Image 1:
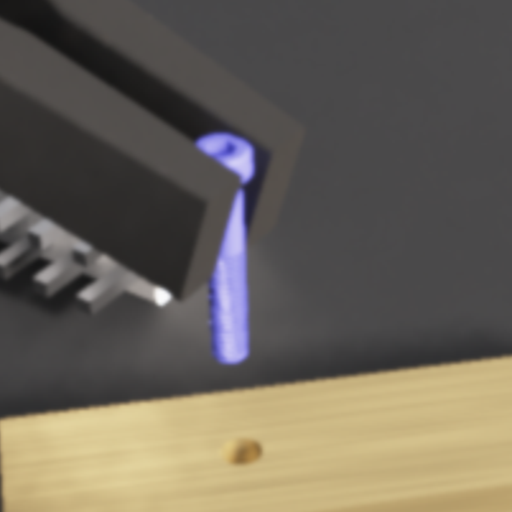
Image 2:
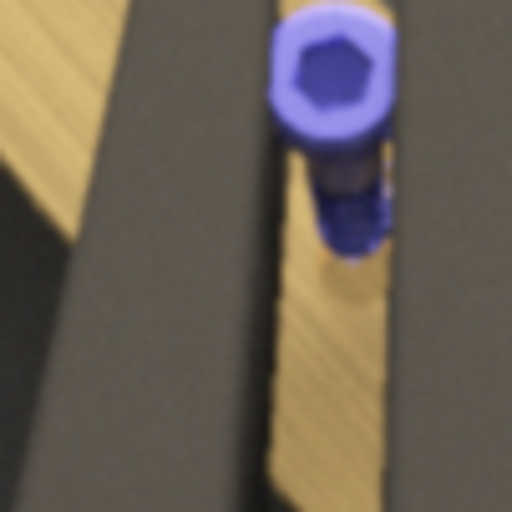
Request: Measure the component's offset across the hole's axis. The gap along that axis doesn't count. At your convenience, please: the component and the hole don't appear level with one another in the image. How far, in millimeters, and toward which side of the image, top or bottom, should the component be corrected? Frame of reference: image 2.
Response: Toward the top, 1 mm
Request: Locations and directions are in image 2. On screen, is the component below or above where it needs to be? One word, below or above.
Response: below
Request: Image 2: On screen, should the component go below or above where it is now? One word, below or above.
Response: above
